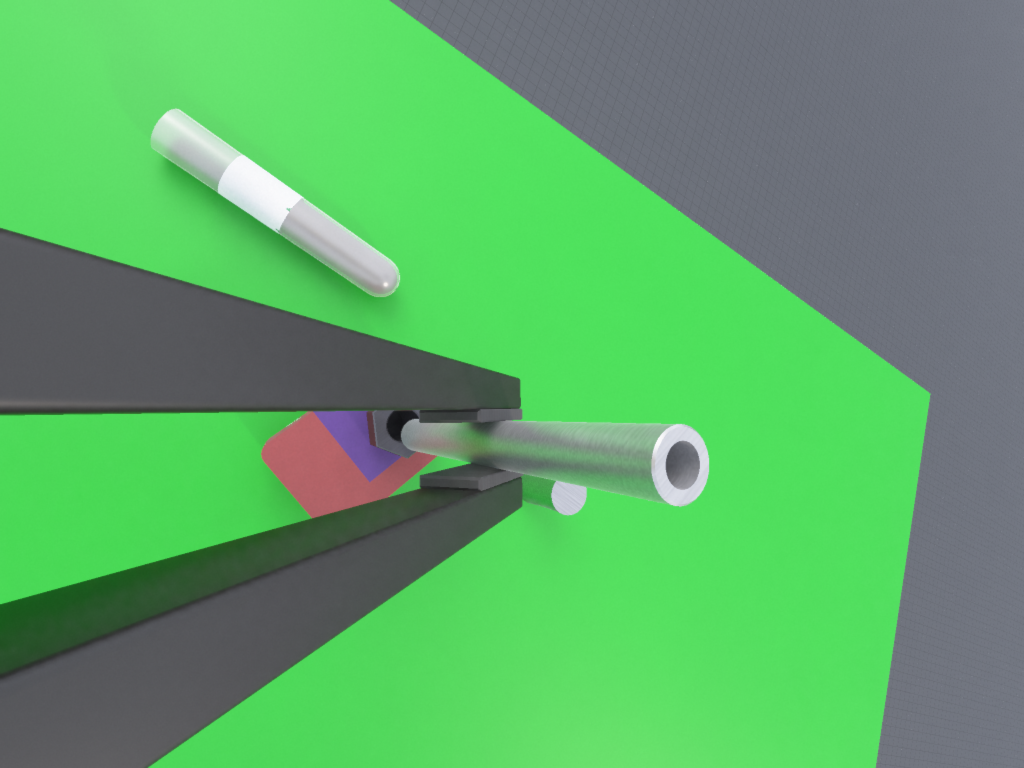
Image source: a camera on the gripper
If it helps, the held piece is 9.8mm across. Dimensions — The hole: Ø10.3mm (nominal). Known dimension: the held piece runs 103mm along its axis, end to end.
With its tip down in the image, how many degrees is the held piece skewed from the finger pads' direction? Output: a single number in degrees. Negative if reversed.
0

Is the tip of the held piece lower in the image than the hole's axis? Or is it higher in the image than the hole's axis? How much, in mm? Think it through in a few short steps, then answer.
Tip at (416, 434), hole at (404, 425)
Gap along the axis ≈ 0.4 mm
Pushed straight in, it lands at (416, 434)
Its miss has a component of 9.6 px down in the image
Scale that way ≈ 3.28 px/mm
Offset = 9.6 / 3.28 = 2.9 mm
Final answer: Lower, 2.9 mm

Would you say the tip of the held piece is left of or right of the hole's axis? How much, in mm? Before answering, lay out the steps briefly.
Tip at (416, 434), hole at (404, 425)
Gap along the axis ≈ 0.4 mm
Pushed straight in, it lands at (416, 434)
Its miss has a component of 12.4 px right
Scale that way ≈ 3.24 px/mm
Offset = 12.4 / 3.24 = 3.8 mm
Final answer: Right, 3.8 mm

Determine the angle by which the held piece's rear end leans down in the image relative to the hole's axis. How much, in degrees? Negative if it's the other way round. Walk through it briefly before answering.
Tip at (416, 434)
50 mm back along its center line: (488, 443)
If it were straight, that would be at (476, 444)
The difference has a component of 0.8 px up in the image
At about 4.68 px/mm, that's 0.8 / 4.68 = 0.2 mm
Its rear end leans asin(0.2 / 50) = 0° that way
Final answer: 0

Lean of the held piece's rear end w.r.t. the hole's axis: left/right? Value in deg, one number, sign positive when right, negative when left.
3

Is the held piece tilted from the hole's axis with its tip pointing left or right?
Left
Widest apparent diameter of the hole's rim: 34 px
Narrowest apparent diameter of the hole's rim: 33 px
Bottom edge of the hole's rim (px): (404, 442)
